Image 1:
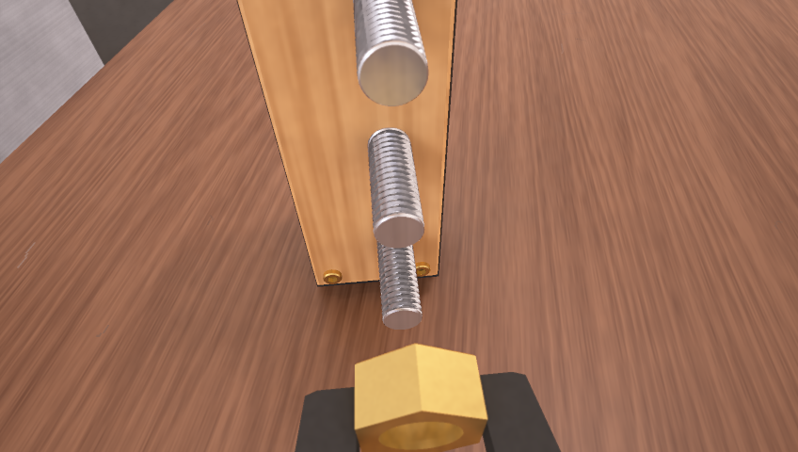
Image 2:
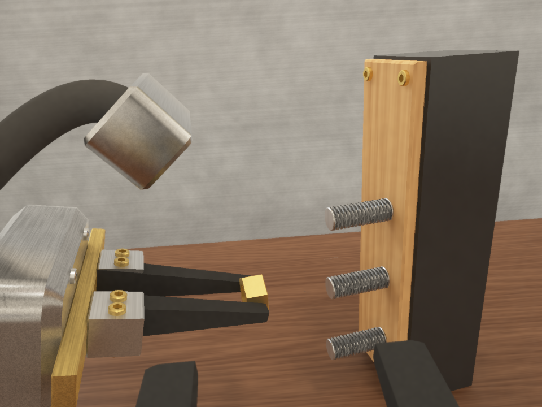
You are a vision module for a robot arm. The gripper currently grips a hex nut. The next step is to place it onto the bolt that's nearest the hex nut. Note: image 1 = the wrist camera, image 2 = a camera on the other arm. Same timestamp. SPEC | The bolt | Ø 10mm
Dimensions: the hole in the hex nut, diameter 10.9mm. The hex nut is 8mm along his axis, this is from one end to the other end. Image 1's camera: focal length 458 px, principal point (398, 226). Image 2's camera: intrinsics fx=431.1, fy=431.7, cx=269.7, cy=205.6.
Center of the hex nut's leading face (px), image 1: (415, 372)
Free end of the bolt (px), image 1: (399, 232)
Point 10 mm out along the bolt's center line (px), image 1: (404, 276)
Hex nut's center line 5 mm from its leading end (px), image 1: (418, 408)
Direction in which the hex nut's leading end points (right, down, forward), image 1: [-0.07, -0.75, 0.66]
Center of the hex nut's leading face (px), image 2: (263, 294)
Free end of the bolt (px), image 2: (329, 288)
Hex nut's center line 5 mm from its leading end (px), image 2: (252, 296)
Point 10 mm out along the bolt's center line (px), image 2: (307, 292)
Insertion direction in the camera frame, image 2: [0.96, -0.15, 0.23]
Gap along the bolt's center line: 29.0 mm
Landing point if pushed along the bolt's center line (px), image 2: (329, 280)
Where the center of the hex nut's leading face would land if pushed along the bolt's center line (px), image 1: (397, 220)
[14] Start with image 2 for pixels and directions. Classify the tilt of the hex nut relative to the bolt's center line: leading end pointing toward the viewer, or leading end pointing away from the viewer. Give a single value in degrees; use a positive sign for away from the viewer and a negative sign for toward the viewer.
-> -1
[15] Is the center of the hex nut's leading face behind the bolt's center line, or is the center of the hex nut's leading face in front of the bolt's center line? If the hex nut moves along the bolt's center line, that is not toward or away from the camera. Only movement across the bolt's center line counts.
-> In front
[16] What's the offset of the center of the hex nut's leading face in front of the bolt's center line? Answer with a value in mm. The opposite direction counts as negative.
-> 1.7
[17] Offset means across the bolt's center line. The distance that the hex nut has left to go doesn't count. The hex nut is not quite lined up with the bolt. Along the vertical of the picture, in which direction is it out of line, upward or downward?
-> Upward
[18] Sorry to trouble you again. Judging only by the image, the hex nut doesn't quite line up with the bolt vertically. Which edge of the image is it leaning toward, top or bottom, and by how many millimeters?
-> Top, 3.1 mm
